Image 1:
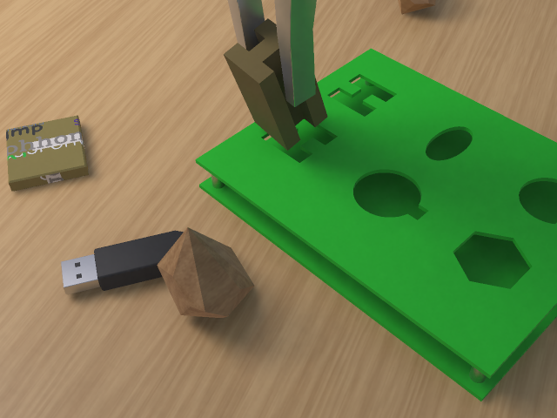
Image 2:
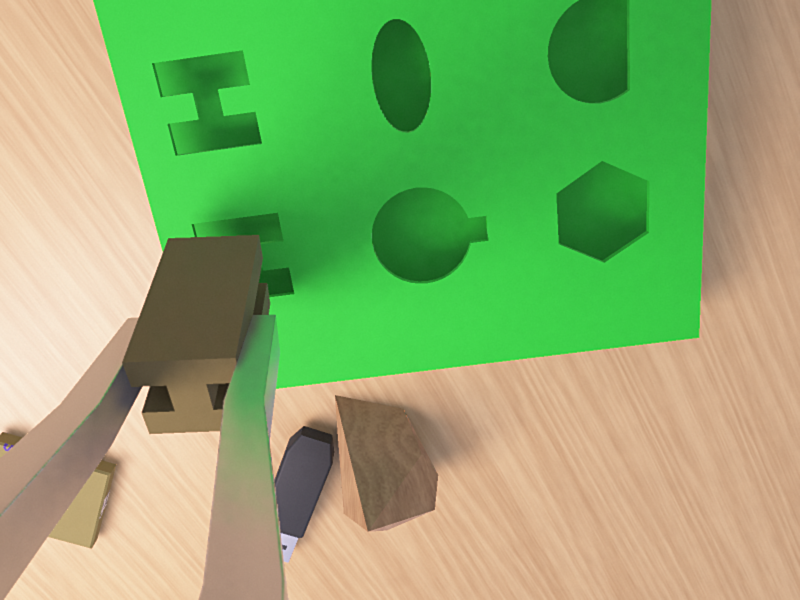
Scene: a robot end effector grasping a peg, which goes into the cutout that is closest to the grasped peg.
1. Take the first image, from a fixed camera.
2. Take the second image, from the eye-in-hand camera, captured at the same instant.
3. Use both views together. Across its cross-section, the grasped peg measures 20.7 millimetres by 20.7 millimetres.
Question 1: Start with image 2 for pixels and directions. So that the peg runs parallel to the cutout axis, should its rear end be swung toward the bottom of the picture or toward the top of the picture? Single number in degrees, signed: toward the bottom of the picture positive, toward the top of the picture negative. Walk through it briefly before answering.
Tip at (221, 272)
30 mm back along its center line: (199, 361)
If it were straight, that would be at (185, 322)
The difference has a component of 42.2 px toward the bottom of the picture
At about 4.52 px/mm, that's 42.2 / 4.52 = 9.3 mm
Its rear end leans asin(9.3 / 30) = 18° that way, so its tip points toward the top of the picture
Answer: -18

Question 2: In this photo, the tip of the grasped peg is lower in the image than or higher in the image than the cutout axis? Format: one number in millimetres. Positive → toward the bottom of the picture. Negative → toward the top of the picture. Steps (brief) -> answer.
Tip at (221, 272), cutout at (244, 259)
Gap along the axis ≈ 6.6 mm
Pushed straight in, it lands at (227, 263)
Its miss has a component of 3.5 px toward the bottom of the picture
Scale that way ≈ 3.84 px/mm
Offset = 3.5 / 3.84 = 0.9 mm
Answer: +0.9

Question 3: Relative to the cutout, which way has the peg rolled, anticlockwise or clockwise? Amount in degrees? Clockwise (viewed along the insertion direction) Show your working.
Across its tip, its midline runs from (177, 273) to (265, 270)
Matched to the cutout, that would run from (179, 277) to (264, 266)
So it's rolled about 7° clockwise
Answer: 7° clockwise

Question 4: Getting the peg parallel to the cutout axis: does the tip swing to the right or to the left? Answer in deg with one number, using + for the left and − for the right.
-3

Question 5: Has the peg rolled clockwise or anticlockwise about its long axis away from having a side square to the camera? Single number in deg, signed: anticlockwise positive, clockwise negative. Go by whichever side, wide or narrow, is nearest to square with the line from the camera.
+20

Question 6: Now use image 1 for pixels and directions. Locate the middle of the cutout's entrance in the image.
(299, 136)

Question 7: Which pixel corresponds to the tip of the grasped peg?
(290, 119)

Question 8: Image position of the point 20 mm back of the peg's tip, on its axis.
(278, 87)

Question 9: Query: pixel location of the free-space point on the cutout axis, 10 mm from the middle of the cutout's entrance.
(299, 116)

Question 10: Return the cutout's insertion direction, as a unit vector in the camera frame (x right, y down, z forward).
[0.03, 0.69, 0.72]

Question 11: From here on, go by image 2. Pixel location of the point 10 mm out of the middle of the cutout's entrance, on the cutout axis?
(235, 273)

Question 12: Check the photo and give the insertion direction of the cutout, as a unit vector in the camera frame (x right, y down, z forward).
[-0.01, -0.37, 0.93]

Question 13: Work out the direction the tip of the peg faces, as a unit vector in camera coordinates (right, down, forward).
[-0.05, -0.64, 0.76]

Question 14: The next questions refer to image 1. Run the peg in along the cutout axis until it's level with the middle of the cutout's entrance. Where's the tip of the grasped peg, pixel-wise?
(291, 132)

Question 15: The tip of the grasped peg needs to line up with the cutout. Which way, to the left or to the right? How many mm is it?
3.2 mm right

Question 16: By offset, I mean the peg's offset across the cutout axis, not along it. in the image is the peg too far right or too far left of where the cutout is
too far left
